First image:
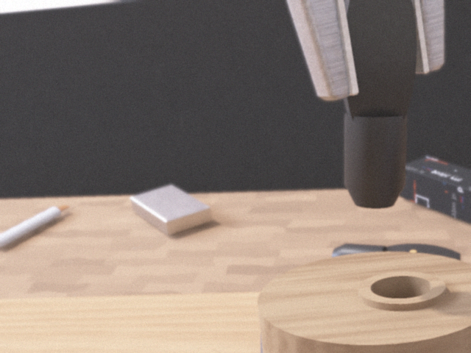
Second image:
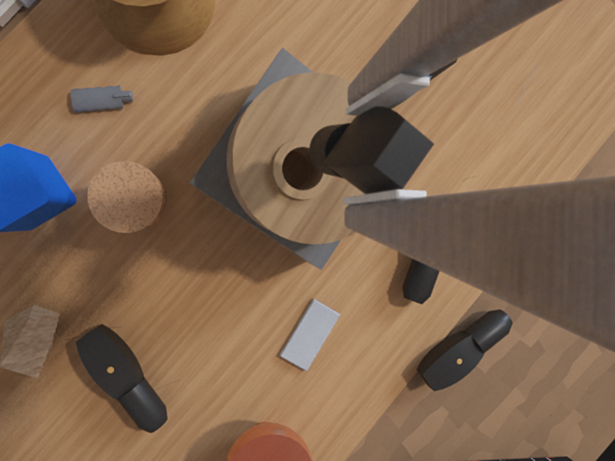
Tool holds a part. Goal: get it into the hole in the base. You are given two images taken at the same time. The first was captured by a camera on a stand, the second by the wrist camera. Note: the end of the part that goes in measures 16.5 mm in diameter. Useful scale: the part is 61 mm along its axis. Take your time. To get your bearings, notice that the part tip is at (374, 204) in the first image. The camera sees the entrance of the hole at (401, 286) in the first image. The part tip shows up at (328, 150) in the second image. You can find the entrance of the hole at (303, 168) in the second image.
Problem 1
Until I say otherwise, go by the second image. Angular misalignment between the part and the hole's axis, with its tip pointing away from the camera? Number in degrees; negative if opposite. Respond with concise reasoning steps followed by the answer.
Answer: If it were straight, the part would be seen about 18° from end-on
It's seen about 16° from end-on
Its tail end leans 18 - 16 = 2° nearer to the camera, so its tip points further from the camera
Final answer: 2
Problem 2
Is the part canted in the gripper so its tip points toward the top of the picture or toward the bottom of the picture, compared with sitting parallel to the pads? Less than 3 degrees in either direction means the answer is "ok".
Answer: Up
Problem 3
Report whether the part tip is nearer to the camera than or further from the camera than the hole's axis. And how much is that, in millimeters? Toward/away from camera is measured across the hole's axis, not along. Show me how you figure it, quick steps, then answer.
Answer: The second image: tip at (328, 150), hole at (303, 168)
The first image: tip at (374, 204), hole at (401, 286)
Let g be the gap along the axis, d the offset away from the second image's camera, and s the offset downward in the second image
s ≈ -5.1 mm
In the second image it looks 9.5 mm out along the axis: 0.26 g + 0.96 d + 0.05 s = 9.5
In the first image it looks 22.9 mm out along the axis: 0.93 g + 0.22 d + 0.3 s = 22.9
Solving: g = 25.5 mm, d = 3.3 mm
Final answer: 3.3 mm further
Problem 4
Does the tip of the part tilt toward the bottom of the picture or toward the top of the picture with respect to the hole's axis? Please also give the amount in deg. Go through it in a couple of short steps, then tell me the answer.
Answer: Tip at (328, 150)
50 mm back along its center line: (385, 153)
If it were straight, that would be at (392, 135)
The difference has a component of 16.5 px toward the bottom of the picture
At about 4.17 px/mm, that's 16.5 / 4.17 = 4.0 mm
Its tail end leans asin(4.0 / 50) = 5° that way, so its tip points toward the top of the picture
Final answer: 5 degrees up
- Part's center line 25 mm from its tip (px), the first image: (375, 113)
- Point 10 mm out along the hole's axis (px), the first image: (398, 253)
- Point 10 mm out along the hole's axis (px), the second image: (309, 167)
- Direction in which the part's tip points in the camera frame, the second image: [-0.23, -0.18, 0.96]
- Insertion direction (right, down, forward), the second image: [-0.26, -0.10, 0.96]
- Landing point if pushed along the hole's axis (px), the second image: (308, 154)
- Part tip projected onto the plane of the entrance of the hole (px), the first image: (380, 290)
